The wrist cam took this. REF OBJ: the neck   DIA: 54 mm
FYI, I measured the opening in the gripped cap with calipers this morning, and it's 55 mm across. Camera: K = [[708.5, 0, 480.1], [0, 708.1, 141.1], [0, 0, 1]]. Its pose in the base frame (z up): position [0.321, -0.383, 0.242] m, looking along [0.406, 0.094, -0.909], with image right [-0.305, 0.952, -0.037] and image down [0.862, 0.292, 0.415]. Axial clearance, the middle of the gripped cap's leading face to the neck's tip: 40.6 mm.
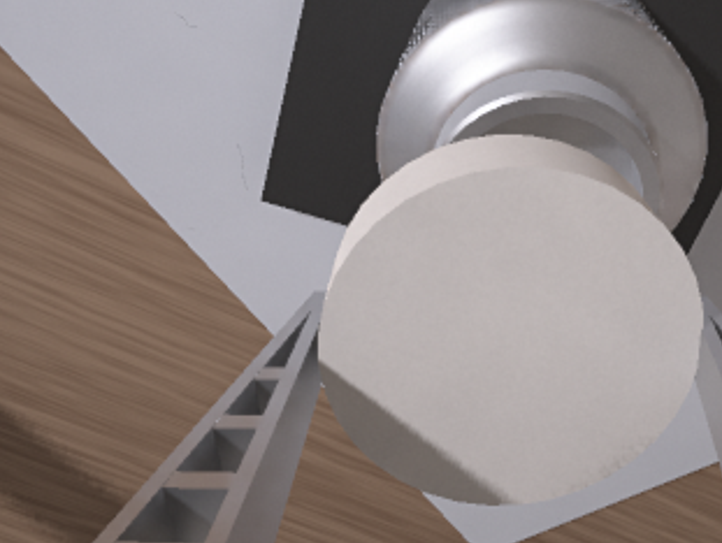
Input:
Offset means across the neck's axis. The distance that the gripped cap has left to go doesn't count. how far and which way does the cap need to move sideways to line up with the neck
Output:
8.8 mm right
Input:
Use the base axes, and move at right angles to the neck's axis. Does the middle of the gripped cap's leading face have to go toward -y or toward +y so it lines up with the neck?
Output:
+y
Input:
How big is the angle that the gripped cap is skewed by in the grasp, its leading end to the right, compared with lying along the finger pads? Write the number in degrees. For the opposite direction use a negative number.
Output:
-7
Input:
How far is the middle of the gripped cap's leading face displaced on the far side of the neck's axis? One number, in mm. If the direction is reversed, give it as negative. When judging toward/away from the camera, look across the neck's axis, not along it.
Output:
-5.1
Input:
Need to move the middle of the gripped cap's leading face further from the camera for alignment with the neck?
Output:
Yes
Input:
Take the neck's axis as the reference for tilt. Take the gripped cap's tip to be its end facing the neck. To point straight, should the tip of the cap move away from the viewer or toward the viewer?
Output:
toward
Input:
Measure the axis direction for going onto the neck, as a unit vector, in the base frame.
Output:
[0.00, 0.00, -1.00]
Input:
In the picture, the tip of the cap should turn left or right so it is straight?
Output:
right
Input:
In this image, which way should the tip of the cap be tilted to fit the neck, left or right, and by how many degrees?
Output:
Right, 7 degrees
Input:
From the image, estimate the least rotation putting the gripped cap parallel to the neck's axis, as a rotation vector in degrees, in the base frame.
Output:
[4, 9, 0]
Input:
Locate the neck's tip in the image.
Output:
(544, 203)
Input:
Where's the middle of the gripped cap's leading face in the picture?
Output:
(503, 296)
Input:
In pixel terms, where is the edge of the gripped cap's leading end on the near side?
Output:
(491, 134)
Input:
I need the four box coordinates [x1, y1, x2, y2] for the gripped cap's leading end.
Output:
[332, 135, 668, 436]
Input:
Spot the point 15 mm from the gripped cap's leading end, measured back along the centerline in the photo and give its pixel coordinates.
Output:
(513, 345)
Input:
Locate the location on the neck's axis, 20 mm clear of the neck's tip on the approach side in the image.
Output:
(548, 252)
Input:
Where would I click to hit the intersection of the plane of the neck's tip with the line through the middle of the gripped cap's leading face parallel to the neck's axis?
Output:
(504, 185)
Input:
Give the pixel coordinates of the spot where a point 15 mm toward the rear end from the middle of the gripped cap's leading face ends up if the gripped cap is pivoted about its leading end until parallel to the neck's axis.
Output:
(502, 356)
